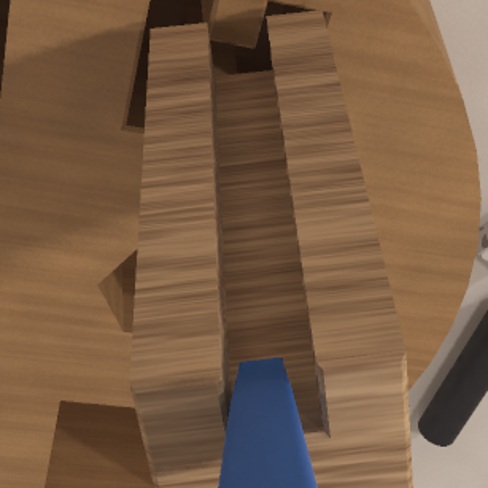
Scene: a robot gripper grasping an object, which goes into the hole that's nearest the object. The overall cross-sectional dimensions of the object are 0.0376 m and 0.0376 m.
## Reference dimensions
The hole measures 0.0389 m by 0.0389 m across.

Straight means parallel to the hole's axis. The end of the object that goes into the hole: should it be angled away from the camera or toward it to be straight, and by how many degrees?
Toward the camera, 10°
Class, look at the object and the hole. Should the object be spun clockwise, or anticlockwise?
clockwise
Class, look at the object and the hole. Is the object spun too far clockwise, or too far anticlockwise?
anticlockwise
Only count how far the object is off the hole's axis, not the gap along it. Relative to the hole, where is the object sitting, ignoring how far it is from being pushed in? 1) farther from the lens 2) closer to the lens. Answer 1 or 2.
1
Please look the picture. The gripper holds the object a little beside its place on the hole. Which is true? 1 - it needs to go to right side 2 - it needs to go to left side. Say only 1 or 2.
2
